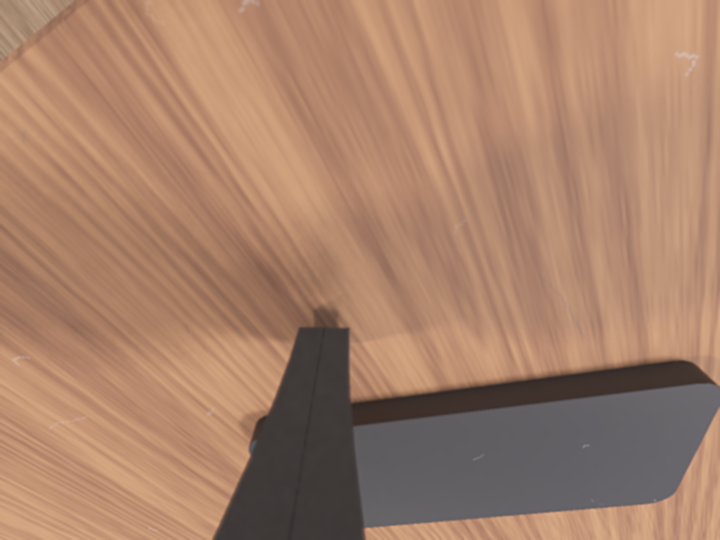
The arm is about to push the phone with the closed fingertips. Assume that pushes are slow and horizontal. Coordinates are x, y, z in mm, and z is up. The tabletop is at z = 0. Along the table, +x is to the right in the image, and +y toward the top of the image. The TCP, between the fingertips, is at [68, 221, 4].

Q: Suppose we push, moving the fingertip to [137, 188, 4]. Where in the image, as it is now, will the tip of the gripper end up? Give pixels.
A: [537, 416]

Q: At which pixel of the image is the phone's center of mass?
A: [467, 461]

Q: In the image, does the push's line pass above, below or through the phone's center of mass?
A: Above it

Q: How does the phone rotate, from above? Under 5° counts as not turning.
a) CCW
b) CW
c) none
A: b

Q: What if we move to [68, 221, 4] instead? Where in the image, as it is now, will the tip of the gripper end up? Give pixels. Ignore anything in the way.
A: [323, 340]

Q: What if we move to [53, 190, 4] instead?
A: [284, 409]
